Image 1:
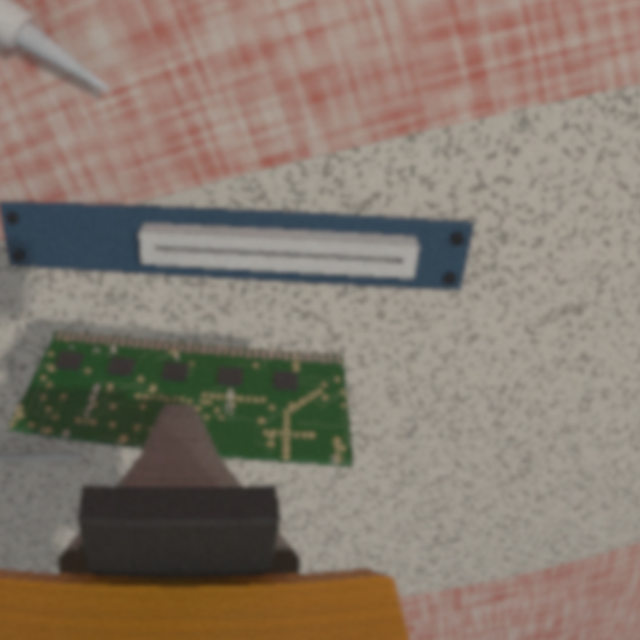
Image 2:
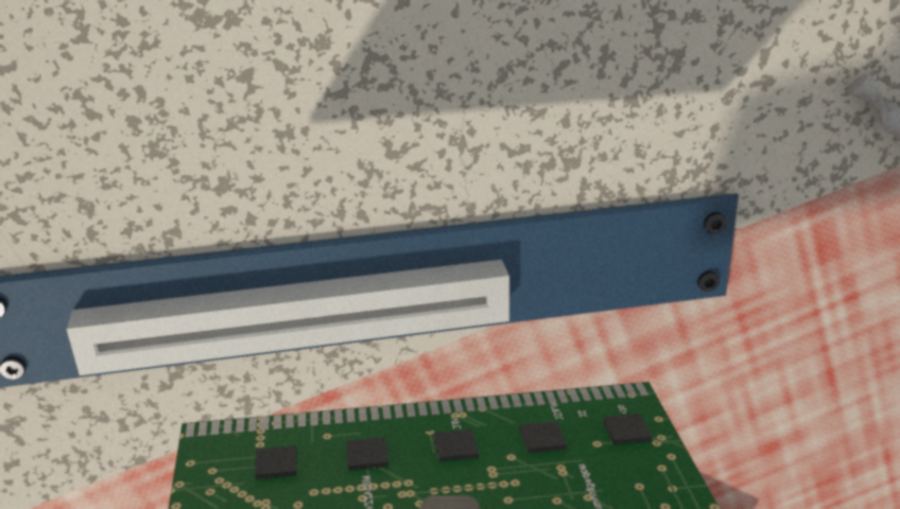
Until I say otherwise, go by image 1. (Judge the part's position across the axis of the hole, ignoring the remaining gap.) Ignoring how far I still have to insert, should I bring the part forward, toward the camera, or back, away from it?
I should bring it forward.

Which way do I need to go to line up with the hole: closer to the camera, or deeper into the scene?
Closer to the camera.

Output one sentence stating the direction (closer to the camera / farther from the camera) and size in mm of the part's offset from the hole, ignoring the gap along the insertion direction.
The part is 9.4 mm farther from the camera.

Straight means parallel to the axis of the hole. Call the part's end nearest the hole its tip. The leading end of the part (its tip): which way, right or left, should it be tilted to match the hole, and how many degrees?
Right, 2°

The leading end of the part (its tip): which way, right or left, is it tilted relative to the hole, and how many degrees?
Left, 2°

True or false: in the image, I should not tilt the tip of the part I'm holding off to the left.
True

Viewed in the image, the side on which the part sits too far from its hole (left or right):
Left

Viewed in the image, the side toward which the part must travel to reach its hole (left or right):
Right

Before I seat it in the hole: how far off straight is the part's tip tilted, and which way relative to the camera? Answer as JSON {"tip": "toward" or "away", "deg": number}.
{"tip": "toward", "deg": 2}

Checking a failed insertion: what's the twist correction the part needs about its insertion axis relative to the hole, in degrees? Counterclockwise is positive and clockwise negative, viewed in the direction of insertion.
2°

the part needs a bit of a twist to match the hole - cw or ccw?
ccw
